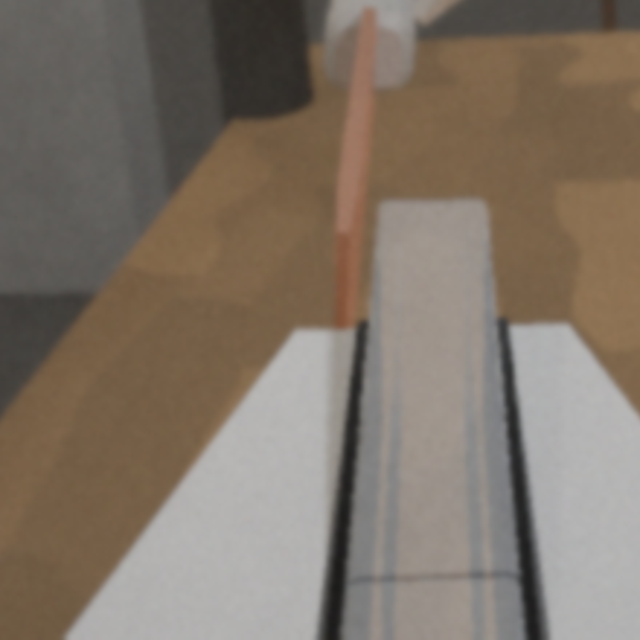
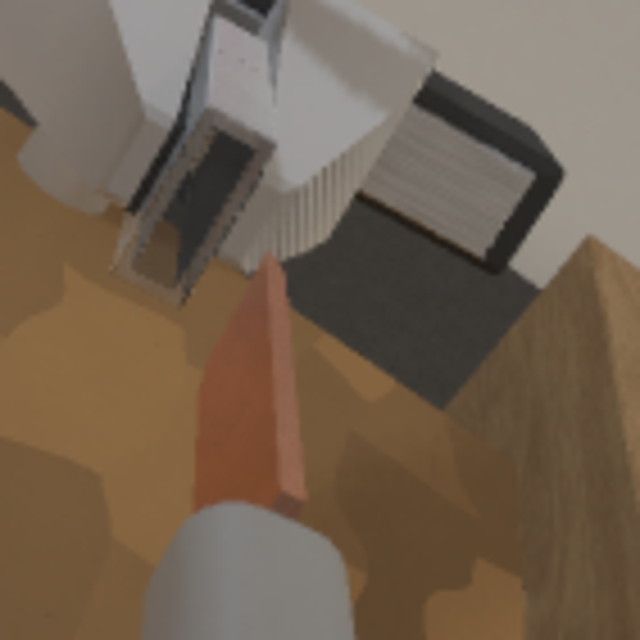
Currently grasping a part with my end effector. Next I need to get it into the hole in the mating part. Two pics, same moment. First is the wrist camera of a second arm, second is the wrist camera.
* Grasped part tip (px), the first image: (341, 298)
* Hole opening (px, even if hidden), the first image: (432, 310)
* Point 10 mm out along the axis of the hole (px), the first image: (432, 249)
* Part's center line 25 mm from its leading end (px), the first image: (354, 177)
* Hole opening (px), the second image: (193, 210)
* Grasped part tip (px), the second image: (240, 308)
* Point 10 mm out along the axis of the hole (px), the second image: (191, 233)
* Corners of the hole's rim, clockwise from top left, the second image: (213, 125), (257, 150), (173, 292), (130, 269)
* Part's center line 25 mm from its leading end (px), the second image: (242, 392)
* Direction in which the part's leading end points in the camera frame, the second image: [-0.07, -0.35, 0.93]
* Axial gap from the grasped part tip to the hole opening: 9.5 mm
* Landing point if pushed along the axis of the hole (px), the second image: (240, 283)
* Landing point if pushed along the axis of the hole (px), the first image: (333, 359)
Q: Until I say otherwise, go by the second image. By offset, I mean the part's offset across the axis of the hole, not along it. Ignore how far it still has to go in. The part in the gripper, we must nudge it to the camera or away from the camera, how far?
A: To the camera, 9.2 mm.
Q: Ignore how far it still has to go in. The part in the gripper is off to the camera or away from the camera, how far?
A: Away from the camera, 9.2 mm.
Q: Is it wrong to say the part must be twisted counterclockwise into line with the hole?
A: Yes
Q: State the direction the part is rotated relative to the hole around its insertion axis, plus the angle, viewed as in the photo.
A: counterclockwise, 3°
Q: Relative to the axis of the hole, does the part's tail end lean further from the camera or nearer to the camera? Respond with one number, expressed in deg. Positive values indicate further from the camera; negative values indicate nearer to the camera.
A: +1
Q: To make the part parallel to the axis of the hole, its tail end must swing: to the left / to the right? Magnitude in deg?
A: 0°
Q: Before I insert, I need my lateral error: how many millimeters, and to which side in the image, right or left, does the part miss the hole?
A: 6.1 mm, right
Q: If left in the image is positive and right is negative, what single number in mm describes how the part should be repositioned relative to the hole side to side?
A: +6.1 mm
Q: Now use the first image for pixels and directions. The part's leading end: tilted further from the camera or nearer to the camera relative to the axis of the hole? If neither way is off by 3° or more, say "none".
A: none
